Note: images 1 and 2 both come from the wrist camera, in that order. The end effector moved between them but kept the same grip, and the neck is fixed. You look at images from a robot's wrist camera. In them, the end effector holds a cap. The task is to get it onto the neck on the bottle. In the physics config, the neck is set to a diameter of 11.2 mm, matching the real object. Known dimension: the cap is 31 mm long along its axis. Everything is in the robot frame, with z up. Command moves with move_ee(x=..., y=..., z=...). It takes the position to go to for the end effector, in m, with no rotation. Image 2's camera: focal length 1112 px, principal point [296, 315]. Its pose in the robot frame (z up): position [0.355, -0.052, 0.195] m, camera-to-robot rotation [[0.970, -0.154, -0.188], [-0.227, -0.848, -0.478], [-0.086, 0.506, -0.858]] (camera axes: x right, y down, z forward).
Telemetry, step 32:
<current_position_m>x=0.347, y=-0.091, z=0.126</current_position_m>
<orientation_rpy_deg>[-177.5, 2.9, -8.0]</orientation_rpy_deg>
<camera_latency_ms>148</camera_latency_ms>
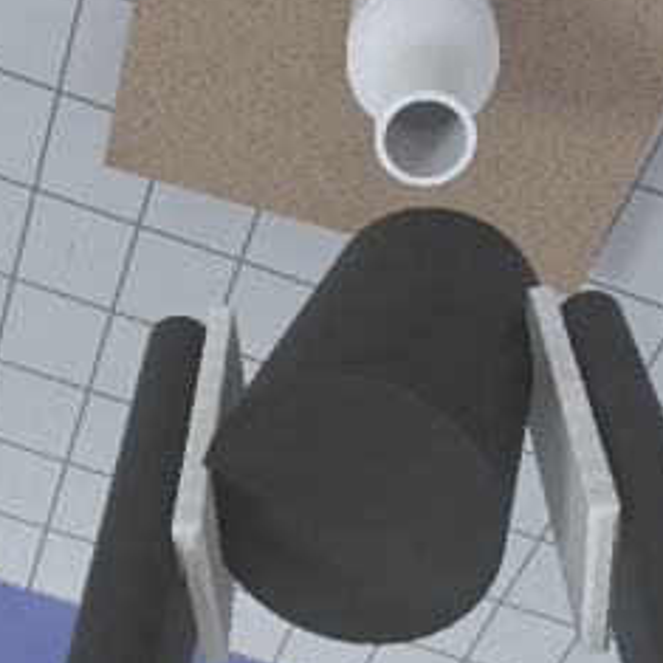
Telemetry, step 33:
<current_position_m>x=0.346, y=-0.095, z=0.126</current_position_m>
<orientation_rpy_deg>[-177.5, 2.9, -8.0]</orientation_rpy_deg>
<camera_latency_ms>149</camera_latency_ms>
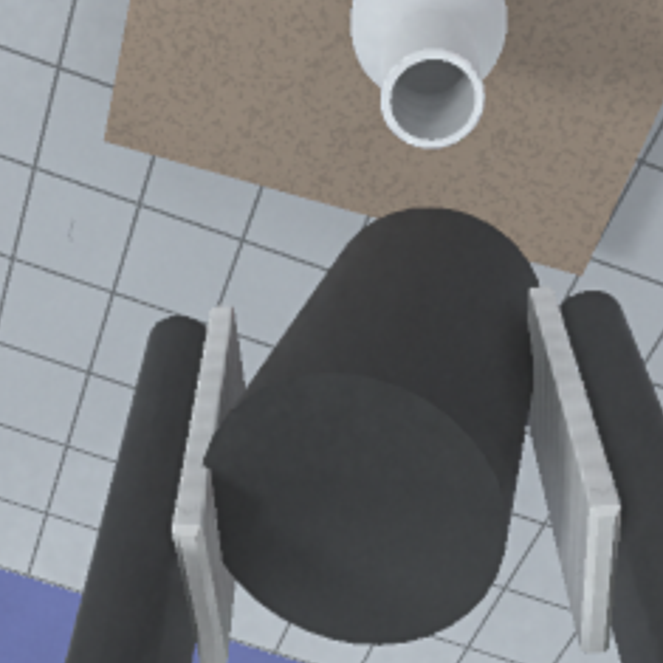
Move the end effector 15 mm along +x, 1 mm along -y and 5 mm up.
move_ee(x=0.361, y=-0.096, z=0.131)
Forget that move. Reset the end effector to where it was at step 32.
move_ee(x=0.347, y=-0.091, z=0.126)
